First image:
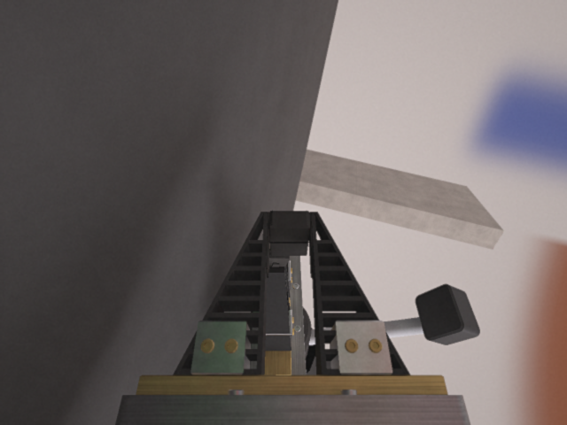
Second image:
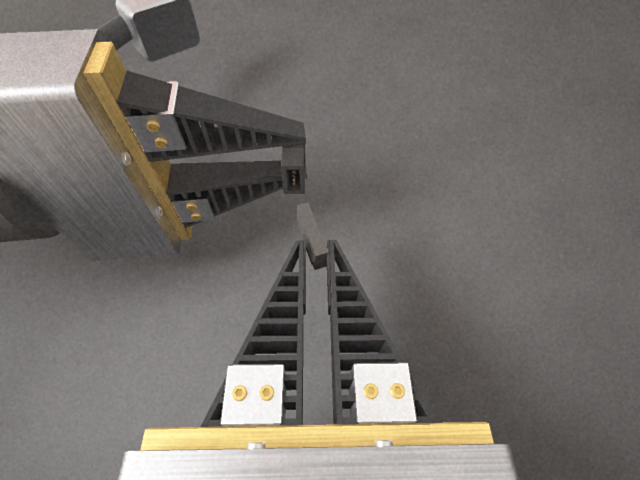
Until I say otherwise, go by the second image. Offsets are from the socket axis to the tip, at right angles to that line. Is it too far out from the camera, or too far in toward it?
Too far out from the camera, 5.4 mm.
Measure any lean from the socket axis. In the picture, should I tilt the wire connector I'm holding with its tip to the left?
No
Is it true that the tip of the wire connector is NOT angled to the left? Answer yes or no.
no
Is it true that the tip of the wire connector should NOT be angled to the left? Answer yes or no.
yes
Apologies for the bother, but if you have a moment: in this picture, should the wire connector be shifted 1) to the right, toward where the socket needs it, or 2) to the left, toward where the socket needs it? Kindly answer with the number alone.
2
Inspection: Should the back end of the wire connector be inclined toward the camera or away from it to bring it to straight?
The back end should be inclined 4.9° toward the camera.
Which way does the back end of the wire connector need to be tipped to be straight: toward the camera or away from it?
The back end needs to be tipped toward the camera.
